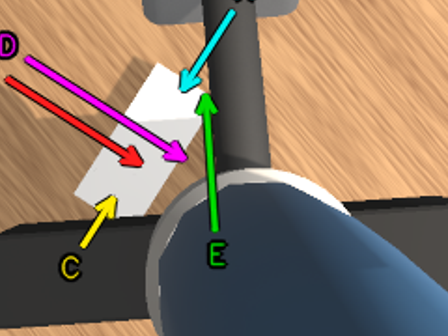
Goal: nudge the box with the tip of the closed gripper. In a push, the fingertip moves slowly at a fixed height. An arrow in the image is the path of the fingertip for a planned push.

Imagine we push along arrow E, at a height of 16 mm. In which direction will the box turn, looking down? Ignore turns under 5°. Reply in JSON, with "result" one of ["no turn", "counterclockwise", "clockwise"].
{"result": "counterclockwise"}

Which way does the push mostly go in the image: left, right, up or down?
up
